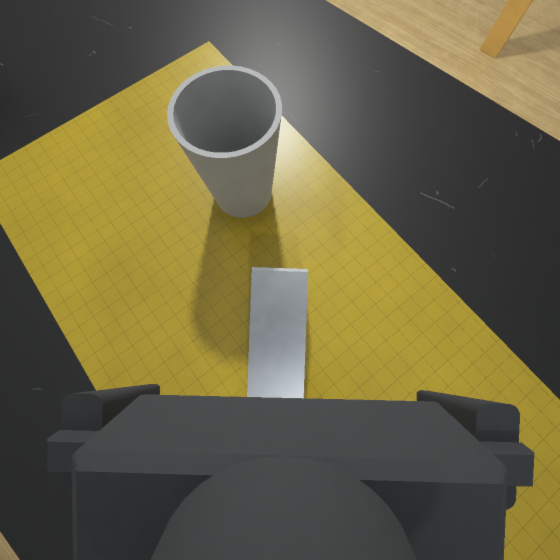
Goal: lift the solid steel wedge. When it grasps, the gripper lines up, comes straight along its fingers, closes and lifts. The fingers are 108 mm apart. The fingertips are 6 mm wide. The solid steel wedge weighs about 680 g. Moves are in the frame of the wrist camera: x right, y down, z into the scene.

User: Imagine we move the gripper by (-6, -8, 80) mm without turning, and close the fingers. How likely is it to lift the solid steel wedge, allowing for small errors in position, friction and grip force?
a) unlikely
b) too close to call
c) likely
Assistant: b
